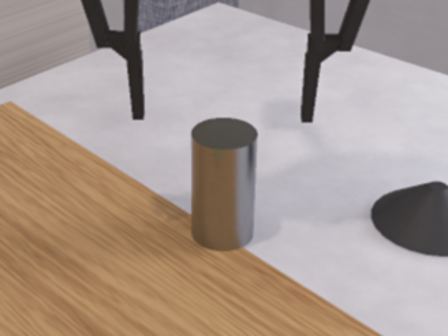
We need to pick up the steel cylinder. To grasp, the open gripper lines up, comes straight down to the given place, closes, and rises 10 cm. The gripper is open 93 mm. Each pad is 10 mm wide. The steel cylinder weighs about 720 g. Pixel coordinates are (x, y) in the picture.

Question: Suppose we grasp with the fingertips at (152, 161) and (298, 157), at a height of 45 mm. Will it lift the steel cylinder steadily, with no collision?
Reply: No
